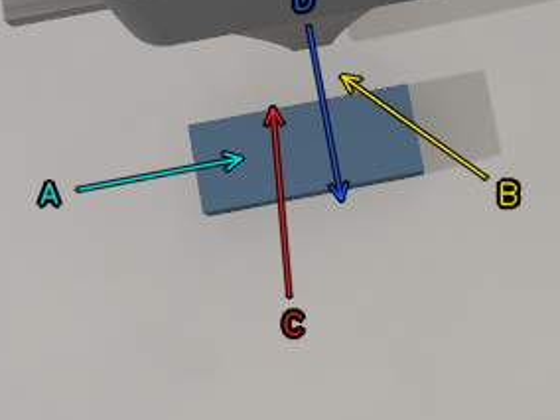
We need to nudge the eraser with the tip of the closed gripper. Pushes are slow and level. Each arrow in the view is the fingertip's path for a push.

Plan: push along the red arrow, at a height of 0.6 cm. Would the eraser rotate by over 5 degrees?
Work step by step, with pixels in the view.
The push goes from (289, 296) to (272, 108).
In the view, it goes mostly up.
The center of mass is at (307, 150).
The push's line passes left of the center of mass.
Pushing up, left of the center of mass, turns it clockwise.
Answer: Yes
